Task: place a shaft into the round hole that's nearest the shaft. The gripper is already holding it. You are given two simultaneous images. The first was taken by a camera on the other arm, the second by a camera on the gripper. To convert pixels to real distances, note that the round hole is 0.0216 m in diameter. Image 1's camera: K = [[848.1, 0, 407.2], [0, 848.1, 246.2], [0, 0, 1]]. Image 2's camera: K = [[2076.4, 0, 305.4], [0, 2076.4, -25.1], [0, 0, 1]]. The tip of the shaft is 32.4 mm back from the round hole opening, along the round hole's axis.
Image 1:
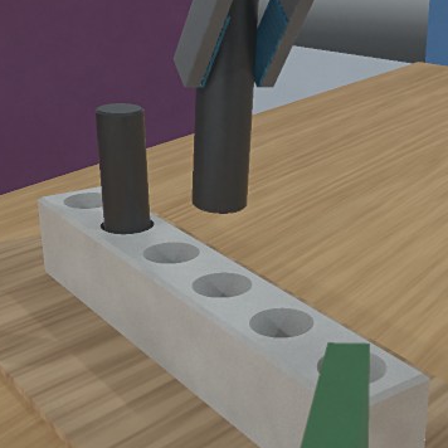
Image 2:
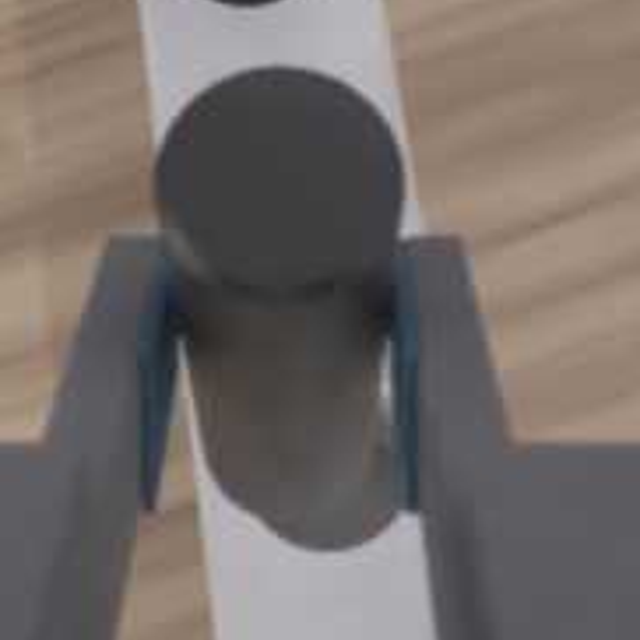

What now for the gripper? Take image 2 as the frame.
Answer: Swing the shaft's tail end 4 degrees left, pivoting on its leading end. Move the shaft 2.4 mm right and 4.6 mm up in the image. Then slide it straight in.

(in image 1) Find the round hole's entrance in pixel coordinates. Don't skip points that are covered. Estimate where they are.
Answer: [222, 284]

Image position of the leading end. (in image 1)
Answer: [219, 205]

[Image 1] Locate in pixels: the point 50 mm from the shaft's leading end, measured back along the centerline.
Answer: [226, 59]

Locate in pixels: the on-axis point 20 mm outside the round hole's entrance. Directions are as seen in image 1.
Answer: [221, 233]

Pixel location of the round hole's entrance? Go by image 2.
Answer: [328, 462]

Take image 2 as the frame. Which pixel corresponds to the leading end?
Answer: [287, 436]

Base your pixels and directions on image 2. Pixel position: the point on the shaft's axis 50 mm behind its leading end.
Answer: [283, 298]

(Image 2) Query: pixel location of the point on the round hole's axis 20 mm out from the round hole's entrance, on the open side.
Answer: [317, 422]

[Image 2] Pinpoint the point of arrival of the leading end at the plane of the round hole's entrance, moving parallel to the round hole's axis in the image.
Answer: [308, 500]

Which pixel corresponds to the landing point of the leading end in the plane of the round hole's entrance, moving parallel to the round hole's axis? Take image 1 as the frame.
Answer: [221, 291]

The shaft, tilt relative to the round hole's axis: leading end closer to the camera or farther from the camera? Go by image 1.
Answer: closer

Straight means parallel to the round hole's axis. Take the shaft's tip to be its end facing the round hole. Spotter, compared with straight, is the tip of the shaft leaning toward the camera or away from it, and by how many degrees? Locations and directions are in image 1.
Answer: Toward the camera, 2°
